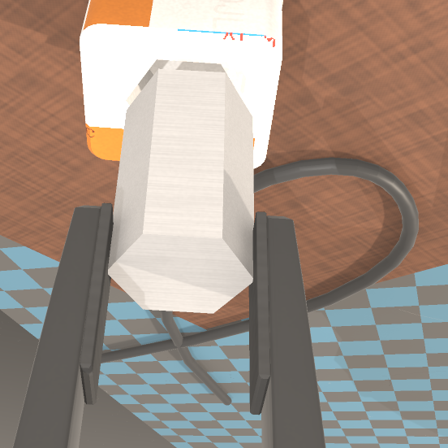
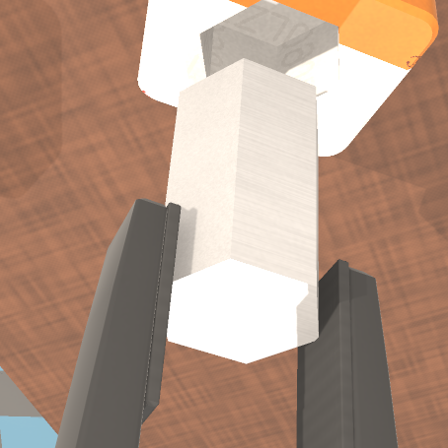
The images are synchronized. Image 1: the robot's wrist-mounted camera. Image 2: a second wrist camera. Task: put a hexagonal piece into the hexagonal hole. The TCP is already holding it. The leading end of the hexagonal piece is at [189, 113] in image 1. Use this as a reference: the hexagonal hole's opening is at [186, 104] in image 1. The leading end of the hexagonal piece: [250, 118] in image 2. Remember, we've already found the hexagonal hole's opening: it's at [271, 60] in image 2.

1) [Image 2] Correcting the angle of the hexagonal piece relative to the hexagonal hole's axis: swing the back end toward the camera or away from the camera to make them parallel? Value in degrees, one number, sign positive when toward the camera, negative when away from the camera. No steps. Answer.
-2
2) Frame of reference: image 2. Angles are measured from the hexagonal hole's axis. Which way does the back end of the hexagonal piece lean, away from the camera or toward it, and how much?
Toward the camera, 2 degrees.
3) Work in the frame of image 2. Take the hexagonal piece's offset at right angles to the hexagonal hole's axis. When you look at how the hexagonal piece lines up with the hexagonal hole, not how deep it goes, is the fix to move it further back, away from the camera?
No
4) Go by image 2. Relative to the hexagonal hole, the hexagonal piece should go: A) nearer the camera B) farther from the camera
A
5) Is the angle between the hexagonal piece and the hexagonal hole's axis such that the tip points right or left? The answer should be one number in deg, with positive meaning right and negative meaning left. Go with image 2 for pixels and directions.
+1
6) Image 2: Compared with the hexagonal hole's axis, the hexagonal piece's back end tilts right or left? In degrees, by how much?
left, 1 degree
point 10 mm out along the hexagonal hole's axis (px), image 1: [183, 135]
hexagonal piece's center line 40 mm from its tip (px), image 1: [180, 268]
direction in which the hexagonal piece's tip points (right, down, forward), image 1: [0.06, -0.79, 0.61]
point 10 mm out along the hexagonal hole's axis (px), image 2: [270, 101]
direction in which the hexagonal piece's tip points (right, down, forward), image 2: [0.06, -0.79, 0.61]
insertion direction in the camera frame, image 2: [0.05, -0.81, 0.58]
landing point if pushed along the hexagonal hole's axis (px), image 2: [251, 80]
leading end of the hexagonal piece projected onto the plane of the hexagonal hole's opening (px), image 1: [192, 84]
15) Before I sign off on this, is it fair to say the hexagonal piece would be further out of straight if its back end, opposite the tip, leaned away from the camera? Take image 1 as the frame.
Yes
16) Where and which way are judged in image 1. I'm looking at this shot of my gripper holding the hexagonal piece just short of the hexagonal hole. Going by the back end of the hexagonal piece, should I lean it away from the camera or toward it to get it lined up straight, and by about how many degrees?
Toward the camera, 2°
